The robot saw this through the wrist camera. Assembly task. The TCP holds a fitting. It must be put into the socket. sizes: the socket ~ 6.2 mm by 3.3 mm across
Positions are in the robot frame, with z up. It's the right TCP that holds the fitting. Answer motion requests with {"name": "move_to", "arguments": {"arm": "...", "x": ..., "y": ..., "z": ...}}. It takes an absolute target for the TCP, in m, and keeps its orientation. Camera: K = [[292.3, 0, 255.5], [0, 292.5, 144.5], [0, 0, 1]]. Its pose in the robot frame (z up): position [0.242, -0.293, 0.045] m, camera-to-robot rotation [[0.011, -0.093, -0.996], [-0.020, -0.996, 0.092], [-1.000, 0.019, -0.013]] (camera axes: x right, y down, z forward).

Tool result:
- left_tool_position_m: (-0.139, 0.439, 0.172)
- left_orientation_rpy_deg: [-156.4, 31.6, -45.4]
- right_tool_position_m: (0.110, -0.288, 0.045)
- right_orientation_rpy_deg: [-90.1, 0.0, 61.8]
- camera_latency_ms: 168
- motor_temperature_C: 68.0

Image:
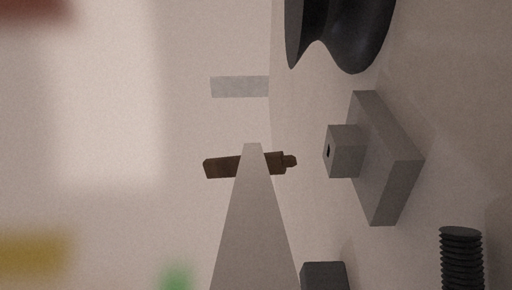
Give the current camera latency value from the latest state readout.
168 ms

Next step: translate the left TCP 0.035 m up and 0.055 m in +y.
{"name": "move_to", "arguments": {"arm": "left", "x": -0.139, "y": 0.494, "z": 0.207}}
